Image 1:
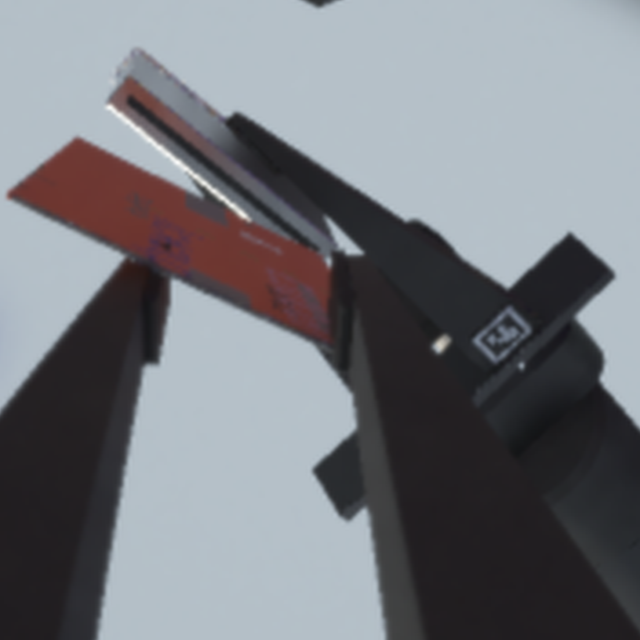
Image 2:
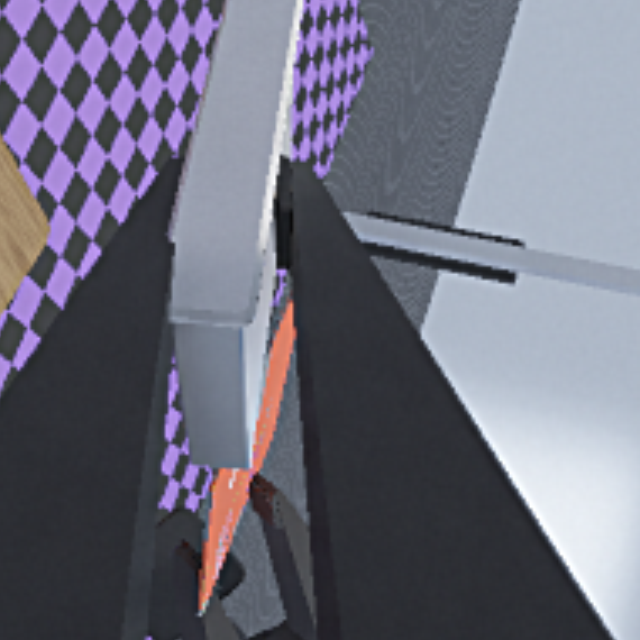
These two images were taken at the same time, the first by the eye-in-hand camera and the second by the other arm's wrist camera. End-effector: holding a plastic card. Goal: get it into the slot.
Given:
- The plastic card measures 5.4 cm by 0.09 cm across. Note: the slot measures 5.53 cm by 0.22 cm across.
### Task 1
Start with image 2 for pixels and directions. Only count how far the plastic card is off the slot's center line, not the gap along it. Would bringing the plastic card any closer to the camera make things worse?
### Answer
No
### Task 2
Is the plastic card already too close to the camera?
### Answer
No
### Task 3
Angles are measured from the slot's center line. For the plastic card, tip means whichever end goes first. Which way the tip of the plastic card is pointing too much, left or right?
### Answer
It points too much to the right.
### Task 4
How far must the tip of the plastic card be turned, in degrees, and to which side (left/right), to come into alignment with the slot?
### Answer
5 degrees, left
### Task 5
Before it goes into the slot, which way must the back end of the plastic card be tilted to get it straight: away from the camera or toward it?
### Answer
The back end must be tilted 5° toward the camera.
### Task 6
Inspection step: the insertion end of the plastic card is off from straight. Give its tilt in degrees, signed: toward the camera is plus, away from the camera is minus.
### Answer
5°
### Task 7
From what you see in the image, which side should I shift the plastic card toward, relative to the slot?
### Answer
The left
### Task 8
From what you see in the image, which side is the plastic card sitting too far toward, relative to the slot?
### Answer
The right
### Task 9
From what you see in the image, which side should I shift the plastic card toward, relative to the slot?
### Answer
The left
